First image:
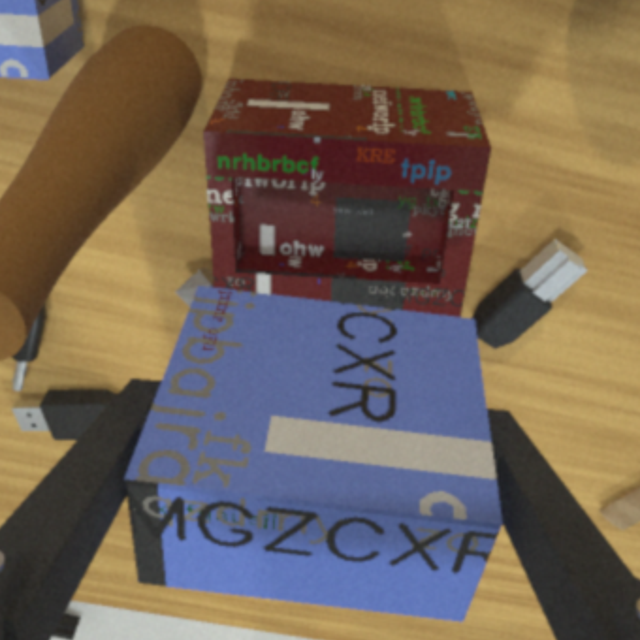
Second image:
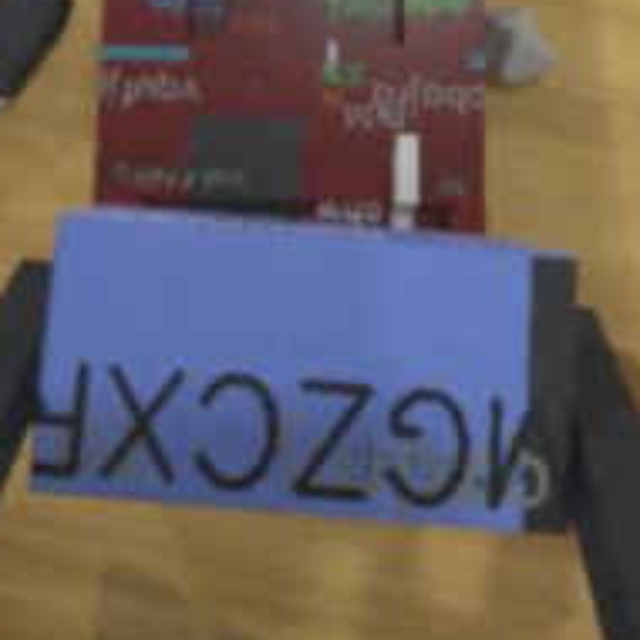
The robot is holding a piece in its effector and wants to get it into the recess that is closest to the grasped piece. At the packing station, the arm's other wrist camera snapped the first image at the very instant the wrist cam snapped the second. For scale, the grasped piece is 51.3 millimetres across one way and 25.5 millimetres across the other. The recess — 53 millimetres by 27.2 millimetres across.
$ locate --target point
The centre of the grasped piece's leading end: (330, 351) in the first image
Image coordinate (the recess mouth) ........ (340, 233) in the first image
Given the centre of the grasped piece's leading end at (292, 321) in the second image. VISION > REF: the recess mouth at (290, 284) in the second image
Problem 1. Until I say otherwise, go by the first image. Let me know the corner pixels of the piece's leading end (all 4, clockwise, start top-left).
(201, 286), (471, 319), (445, 410), (203, 381)
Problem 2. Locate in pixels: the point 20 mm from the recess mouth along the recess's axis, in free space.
(337, 279)
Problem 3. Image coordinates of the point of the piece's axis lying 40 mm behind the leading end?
(309, 530)
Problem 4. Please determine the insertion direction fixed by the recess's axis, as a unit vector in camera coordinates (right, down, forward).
[0.03, -0.57, 0.82]
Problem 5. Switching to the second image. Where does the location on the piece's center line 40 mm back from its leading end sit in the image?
(306, 365)
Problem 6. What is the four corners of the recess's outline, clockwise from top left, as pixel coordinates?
(134, 195), (450, 204), (451, 375), (126, 366)
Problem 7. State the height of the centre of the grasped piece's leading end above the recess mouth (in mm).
44.8 mm
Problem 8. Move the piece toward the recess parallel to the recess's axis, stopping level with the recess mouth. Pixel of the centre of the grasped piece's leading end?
(293, 283)
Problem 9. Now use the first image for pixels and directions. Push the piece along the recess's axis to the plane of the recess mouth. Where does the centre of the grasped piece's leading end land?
(338, 233)
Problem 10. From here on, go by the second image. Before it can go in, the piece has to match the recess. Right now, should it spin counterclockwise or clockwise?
counterclockwise
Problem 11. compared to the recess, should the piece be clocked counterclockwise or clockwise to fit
counterclockwise
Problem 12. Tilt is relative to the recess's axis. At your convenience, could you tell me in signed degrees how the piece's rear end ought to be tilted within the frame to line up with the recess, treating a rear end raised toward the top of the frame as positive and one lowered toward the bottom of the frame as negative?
-2°
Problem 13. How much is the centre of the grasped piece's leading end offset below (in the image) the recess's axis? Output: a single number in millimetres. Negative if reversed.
-0.2
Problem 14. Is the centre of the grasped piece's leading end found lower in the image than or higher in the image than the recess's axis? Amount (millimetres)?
Higher, 0.2 mm
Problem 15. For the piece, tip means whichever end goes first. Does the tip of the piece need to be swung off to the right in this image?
Yes.
